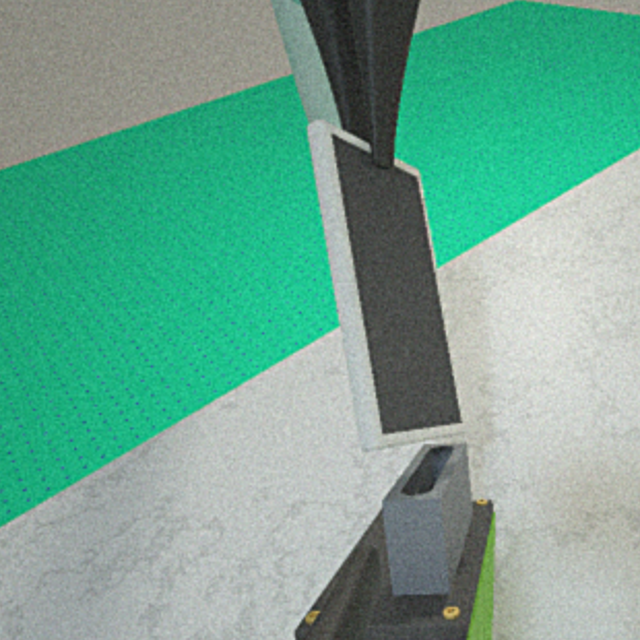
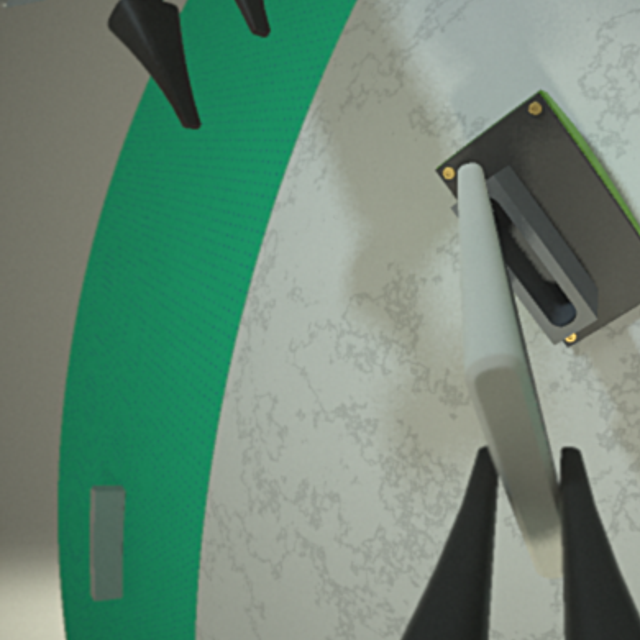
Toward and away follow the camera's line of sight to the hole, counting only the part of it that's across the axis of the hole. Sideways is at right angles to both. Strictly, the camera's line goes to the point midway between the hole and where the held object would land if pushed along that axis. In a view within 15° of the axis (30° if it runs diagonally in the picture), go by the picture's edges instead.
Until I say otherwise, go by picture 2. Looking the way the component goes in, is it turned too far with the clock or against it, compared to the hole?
With it
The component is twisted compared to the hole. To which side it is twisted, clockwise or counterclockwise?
Clockwise
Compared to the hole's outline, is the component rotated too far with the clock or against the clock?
with
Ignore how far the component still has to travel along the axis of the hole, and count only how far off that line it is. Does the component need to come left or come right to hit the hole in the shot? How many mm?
Right, 17.7 mm
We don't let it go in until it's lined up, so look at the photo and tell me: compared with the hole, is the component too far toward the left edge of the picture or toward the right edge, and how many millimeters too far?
Toward the left edge, 17.7 mm
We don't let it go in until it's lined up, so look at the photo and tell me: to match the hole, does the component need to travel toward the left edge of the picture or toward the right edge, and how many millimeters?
Toward the right edge, 17.7 mm
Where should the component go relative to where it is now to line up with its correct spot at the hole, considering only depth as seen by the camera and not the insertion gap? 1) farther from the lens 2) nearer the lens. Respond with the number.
1
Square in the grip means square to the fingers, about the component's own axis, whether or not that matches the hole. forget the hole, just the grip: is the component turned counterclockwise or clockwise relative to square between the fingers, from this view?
counterclockwise
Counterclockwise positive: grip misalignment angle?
+12°
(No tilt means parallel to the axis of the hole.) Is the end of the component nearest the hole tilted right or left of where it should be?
left
